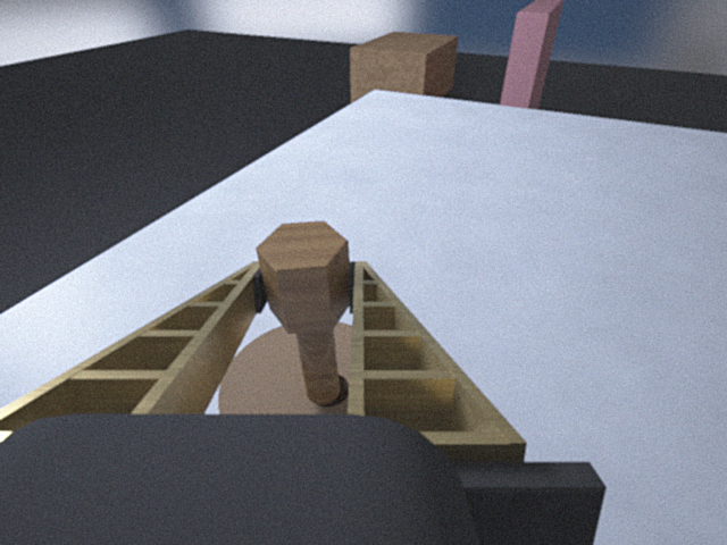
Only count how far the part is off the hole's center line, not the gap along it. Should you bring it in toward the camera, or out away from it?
Out away from it
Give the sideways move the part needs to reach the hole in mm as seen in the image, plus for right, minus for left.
+3 mm
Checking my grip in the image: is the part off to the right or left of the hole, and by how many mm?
Left, 3 mm
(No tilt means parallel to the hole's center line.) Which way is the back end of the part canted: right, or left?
It's canted left.
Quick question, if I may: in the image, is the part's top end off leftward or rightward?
It is off 2° leftward.
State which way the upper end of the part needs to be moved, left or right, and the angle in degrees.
Right, 2 degrees
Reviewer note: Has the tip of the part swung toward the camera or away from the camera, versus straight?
The tip has swung 2° away from the camera.
